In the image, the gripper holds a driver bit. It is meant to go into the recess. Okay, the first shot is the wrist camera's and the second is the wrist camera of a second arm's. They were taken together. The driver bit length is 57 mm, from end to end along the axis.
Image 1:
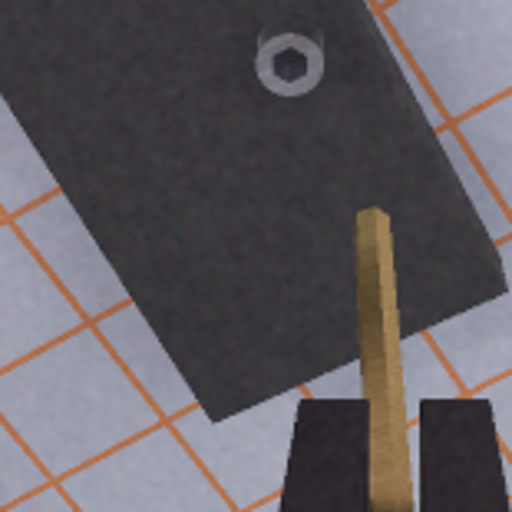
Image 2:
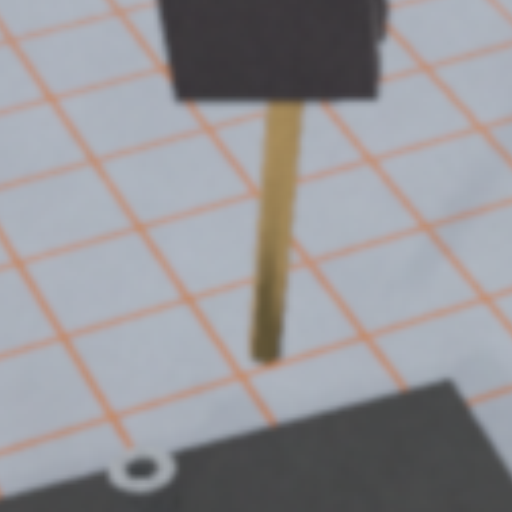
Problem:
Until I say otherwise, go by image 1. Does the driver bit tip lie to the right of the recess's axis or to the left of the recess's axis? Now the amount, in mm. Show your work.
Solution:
Tip at (371, 220), recess at (290, 65)
Gap along the axis ≈ 11.3 mm
Pushed straight in, it lands at (367, 173)
Its miss has a component of 75.3 px to the right
Scale that way ≈ 8.04 px/mm
Offset = 75.3 / 8.04 = 9.4 mm
=> 9.4 mm right
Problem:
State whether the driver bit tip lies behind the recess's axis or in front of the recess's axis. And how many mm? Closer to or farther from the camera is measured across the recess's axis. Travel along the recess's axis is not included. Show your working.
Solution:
Image 1: tip at (371, 220), recess at (290, 65)
Image 2: tip at (264, 356), recess at (141, 468)
Let g be the gap along the axis, d the offset away from image 1's camera, and s the offset to the right in image 1
s ≈ 9.4 mm
In image 1 it looks 18.0 mm out along the axis: 0.42 g + 0.91 d - 0.06 s = 18.0
In image 2 it looks 12.2 mm out along the axis: 0.74 g - 0.15 d + 0.65 s = 12.2
Solving: g = 11.3 mm, d = 15.2 mm
=> 15.2 mm behind
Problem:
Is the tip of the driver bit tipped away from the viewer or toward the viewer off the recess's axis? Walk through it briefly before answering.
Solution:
If it were straight, the driver bit would be seen about 31° from end-on
It's seen about 37° from end-on
Its rear end leans 37 - 31 = 6° away from the viewer, so its tip points toward the viewer
=> toward
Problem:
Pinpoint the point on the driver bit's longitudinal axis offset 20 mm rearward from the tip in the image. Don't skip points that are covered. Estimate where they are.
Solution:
(379, 337)
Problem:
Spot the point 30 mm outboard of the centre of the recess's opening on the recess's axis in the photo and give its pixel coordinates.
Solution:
(285, 188)
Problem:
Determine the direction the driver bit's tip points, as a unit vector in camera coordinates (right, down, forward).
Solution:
[-0.06, -0.43, 0.90]
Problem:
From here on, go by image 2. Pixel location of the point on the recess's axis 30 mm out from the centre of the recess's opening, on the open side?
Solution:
(118, 278)
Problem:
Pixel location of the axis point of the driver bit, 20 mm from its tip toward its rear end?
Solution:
(274, 226)
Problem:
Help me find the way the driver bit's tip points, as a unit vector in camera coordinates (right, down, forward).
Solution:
[-0.10, 0.67, 0.73]
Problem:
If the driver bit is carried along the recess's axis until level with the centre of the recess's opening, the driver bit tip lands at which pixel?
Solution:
(268, 424)
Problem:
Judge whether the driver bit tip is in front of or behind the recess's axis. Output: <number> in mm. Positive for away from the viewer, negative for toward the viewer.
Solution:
6.3
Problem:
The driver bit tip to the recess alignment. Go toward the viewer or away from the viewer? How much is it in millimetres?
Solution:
6.3 mm toward
